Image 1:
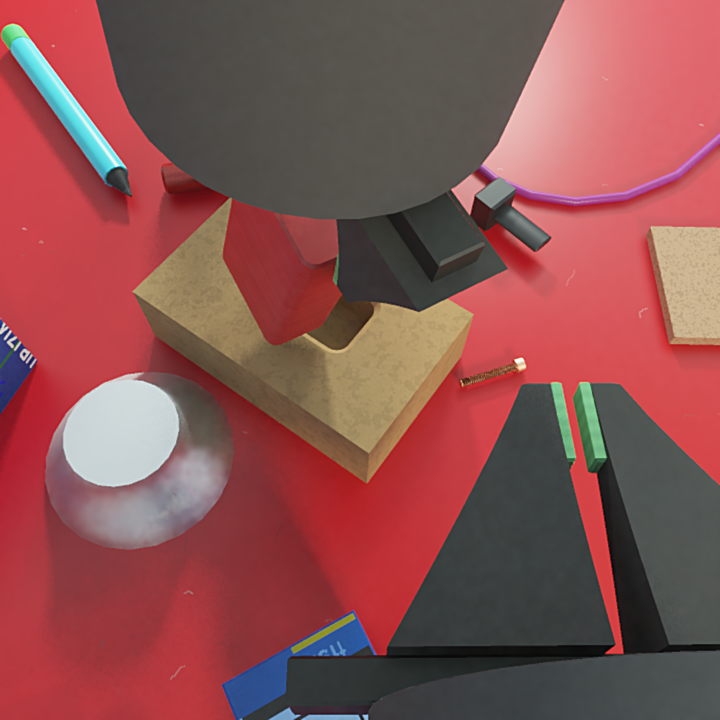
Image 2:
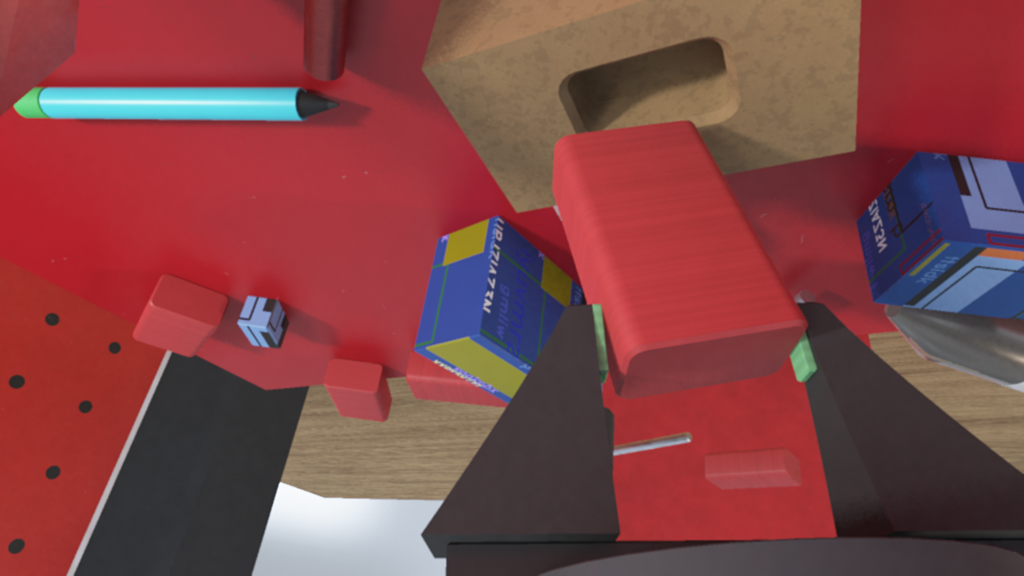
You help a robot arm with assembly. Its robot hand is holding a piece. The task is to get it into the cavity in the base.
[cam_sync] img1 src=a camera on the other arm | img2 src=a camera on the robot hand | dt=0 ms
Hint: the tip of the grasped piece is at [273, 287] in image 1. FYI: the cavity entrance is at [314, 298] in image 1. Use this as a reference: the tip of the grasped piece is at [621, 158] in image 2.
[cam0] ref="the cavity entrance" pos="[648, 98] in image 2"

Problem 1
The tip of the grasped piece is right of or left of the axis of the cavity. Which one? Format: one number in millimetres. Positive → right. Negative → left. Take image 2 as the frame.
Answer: -6
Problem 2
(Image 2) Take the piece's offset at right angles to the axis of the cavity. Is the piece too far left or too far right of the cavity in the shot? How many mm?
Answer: Left, 6 mm
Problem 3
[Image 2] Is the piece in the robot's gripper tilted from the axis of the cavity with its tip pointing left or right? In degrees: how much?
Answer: 17.5° left
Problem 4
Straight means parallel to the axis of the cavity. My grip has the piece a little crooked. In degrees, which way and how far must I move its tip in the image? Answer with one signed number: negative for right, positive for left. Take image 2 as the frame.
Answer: -17.5°
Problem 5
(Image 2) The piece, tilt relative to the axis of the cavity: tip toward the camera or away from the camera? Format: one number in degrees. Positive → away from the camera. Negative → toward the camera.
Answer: 4.4
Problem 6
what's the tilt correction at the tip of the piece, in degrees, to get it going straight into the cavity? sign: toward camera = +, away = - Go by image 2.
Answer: +4.4°
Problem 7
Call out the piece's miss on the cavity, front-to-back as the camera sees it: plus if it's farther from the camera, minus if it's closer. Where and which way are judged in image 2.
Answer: +10 mm
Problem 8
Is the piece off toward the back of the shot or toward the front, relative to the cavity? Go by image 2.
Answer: Toward the back
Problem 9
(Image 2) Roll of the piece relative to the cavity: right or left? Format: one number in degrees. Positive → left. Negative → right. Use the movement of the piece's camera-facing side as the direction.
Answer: -23.4
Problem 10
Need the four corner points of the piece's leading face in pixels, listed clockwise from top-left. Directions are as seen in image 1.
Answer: [221, 251], [275, 231], [324, 322], [271, 346]
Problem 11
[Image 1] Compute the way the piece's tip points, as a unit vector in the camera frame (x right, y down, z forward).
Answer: [-0.26, 0.26, 0.93]
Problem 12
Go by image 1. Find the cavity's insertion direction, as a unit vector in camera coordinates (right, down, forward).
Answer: [-0.02, 0.45, 0.89]
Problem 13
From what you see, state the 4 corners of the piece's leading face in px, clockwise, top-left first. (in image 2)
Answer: [557, 136], [693, 119], [677, 177], [554, 194]
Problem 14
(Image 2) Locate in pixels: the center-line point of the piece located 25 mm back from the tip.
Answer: [653, 233]
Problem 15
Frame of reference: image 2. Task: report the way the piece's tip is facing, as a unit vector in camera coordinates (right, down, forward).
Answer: [-0.17, -0.78, 0.60]
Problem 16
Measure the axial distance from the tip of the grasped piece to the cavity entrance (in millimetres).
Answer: 9
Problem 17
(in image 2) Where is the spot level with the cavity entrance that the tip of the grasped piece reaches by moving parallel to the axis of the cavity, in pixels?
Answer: [622, 131]
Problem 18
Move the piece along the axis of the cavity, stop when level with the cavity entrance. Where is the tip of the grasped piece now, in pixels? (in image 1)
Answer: [276, 303]
